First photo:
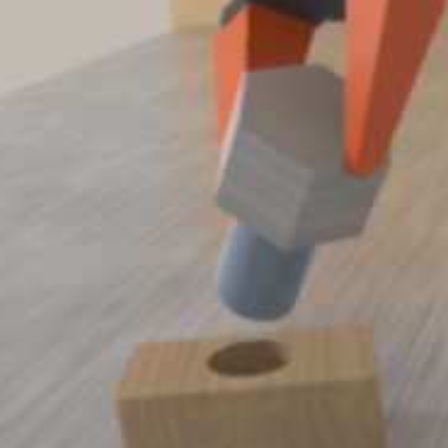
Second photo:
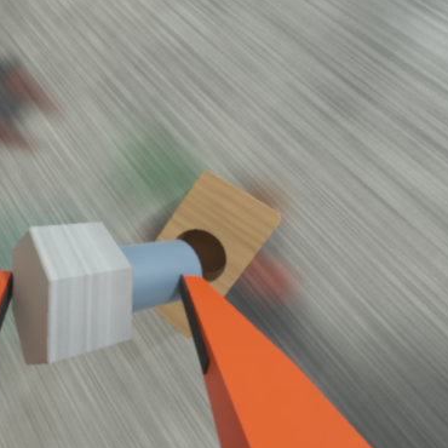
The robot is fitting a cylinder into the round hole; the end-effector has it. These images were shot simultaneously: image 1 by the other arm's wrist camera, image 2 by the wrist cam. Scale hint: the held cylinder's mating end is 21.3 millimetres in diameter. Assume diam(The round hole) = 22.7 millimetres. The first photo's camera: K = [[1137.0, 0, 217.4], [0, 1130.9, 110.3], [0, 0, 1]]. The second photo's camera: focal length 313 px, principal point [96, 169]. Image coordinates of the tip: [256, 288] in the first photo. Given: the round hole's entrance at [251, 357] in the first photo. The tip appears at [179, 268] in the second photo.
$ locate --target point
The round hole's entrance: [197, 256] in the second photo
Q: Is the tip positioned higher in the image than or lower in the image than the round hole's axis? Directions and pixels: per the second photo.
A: lower
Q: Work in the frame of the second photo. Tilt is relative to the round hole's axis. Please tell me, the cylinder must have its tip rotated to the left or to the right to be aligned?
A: To the left.
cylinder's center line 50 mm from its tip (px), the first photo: [307, 140]
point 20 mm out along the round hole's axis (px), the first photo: [241, 283]
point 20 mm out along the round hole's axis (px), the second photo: [189, 264]
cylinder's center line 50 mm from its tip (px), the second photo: [53, 291]
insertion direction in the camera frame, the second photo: [0.43, 0.09, 0.90]
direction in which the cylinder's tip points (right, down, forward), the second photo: [0.87, 0.02, 0.49]
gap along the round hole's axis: 19.2 mm
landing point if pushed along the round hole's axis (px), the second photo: [188, 260]
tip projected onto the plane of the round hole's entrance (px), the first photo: [265, 359]
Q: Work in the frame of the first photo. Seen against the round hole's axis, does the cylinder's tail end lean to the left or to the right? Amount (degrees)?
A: right, 18°
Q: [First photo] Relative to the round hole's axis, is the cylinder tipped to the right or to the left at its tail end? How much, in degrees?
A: right, 18°
